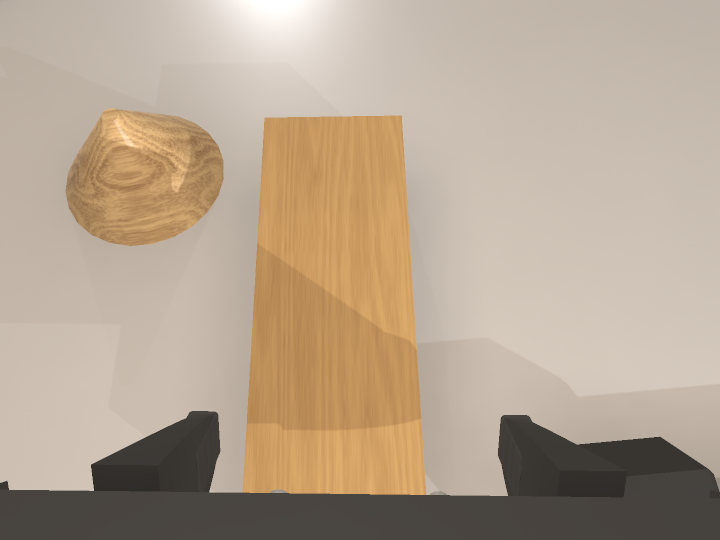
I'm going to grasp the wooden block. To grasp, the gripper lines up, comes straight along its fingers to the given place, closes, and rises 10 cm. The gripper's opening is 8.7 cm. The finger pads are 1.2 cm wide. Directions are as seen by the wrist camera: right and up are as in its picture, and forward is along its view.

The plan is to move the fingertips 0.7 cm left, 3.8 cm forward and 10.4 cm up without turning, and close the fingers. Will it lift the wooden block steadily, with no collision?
No.

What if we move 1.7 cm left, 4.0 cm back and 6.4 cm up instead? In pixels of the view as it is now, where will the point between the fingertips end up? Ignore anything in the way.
(287, 218)

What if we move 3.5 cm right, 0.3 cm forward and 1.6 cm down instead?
(471, 483)
